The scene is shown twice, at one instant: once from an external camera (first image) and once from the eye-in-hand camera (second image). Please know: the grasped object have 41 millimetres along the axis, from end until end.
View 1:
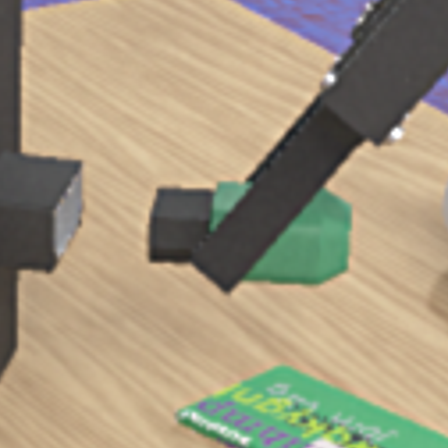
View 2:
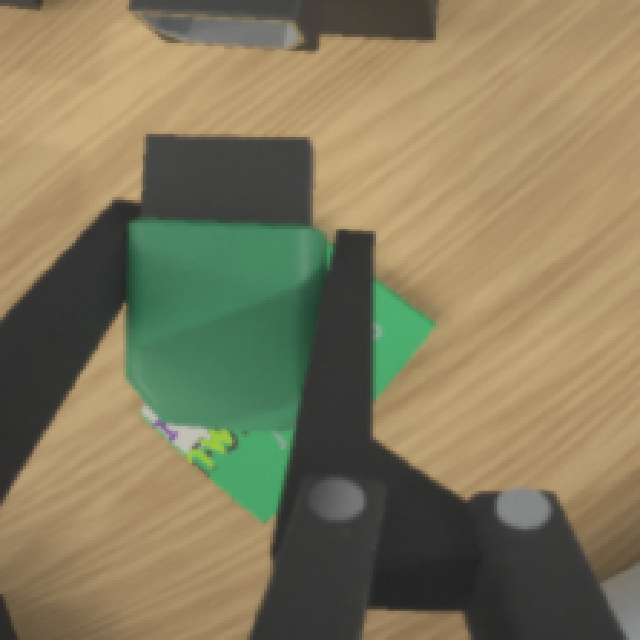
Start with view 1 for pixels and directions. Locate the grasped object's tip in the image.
(152, 226)

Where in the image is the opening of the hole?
(68, 216)

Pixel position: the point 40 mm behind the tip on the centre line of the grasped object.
(346, 237)

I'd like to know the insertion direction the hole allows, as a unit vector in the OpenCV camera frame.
[-0.98, -0.14, 0.15]

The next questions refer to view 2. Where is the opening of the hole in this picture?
(223, 32)

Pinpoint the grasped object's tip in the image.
(233, 144)

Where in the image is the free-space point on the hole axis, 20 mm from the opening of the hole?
(199, 159)

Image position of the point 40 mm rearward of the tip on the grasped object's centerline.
(228, 417)

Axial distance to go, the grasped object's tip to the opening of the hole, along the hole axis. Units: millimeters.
17 mm

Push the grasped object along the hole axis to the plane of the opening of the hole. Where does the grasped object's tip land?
(251, 37)

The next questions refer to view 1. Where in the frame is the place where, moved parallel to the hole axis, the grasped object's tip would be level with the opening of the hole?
(73, 216)

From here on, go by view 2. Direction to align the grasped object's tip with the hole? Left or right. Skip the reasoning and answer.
left

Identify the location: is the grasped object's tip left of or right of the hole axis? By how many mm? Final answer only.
right, 5 mm

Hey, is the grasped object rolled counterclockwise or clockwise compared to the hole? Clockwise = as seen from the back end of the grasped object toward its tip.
clockwise

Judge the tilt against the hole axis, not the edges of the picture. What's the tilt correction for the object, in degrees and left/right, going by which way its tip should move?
6° right

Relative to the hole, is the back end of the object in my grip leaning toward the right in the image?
Yes

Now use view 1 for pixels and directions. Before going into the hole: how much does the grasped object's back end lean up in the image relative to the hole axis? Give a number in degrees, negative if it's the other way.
3

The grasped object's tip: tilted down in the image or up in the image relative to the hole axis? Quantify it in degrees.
down, 3°
